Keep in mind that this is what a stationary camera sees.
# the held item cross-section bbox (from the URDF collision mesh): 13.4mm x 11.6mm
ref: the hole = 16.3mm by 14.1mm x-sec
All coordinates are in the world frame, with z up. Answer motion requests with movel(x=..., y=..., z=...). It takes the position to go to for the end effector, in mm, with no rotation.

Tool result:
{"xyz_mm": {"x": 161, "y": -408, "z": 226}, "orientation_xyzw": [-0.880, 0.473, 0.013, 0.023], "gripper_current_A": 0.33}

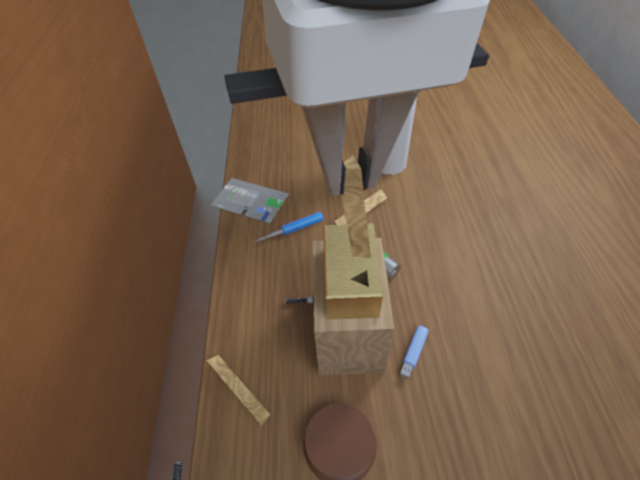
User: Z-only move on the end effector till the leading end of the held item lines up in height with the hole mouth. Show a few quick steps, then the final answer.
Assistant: Now at {"x": 161, "y": -408, "z": 226}
Move by {"x": 0, "y": 0, "z": -37}
x: 161 + 0 = 161
y: -408 + 0 = -408
z: 226 - 37 = 189
Answer: movel(x=161, y=-408, z=189)
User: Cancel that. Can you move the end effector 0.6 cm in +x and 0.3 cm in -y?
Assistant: movel(x=167, y=-411, z=226)
